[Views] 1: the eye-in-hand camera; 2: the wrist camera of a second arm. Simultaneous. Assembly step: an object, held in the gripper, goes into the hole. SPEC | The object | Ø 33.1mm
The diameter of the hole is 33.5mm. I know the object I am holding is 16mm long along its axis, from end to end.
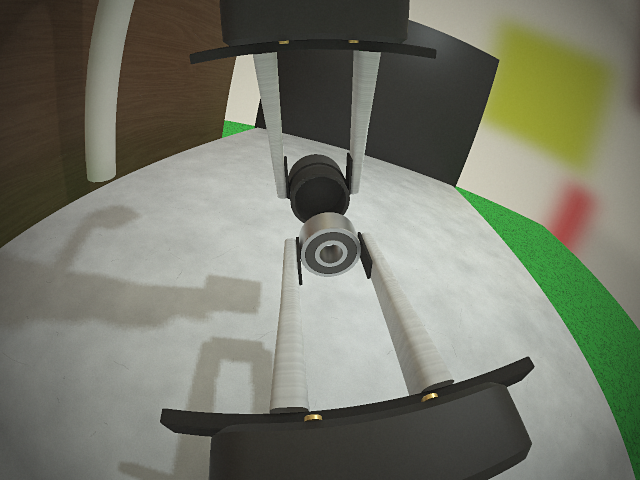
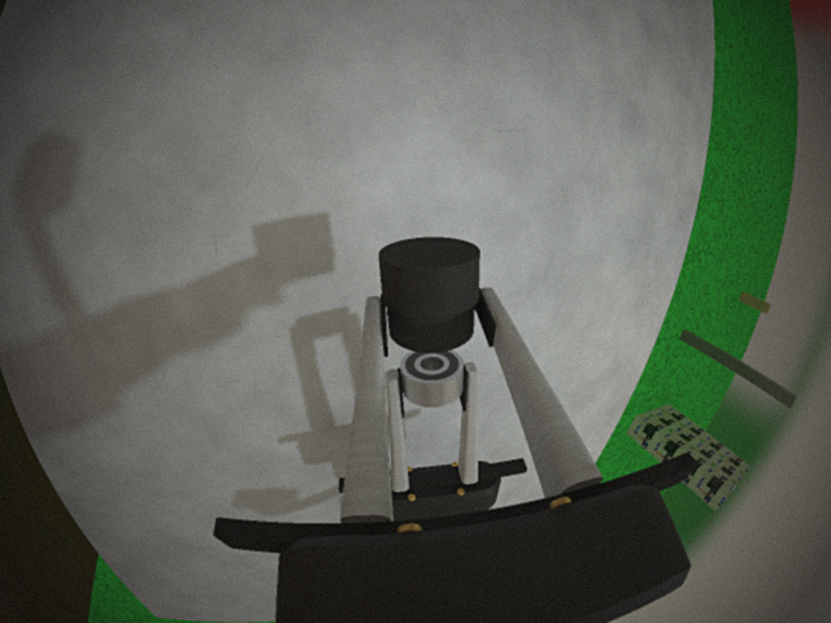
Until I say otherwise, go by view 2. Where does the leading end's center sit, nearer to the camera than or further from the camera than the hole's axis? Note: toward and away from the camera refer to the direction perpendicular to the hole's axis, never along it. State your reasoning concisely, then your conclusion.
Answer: View 2: leading end at x=431, y=363, hole at x=431, y=329
View 1: leading end at x=327, y=237, hole at x=320, y=201
Let g be the gap along the axis, d the offset away from view 2's camera, and s the offset to the right in view 2
s ≈ -0.2 mm
In view 2 it looks 17.7 mm out along the axis: 0.86 g - 0.51 d = 17.7
In view 1 it looks 21.1 mm out along the axis: 0.45 g + 0.89 d + 0.07 s = 21.1
Solving: g = 26.7 mm, d = 10.2 mm
Answer: further
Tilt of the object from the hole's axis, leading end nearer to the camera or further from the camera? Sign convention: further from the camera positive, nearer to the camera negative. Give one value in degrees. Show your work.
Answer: Leading end at x=431, y=363
10 mm back along its center line: x=432, y=378
If it were straight, that would be at x=432, y=378
The difference has a component of 0.0 px nearer to the camera
At about 1.16 px/mm, that's 0.0 / 1.16 = 0.0 mm
Its back end leans asin(0.0 / 10) = 0° that way
Answer: 0
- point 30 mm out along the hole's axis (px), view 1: x=326, y=225
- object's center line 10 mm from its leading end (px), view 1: x=329, y=247
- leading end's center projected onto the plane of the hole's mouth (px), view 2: x=430, y=318
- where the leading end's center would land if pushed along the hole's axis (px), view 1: x=322, y=215
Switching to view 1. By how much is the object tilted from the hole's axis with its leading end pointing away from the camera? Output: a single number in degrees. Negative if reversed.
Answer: 0
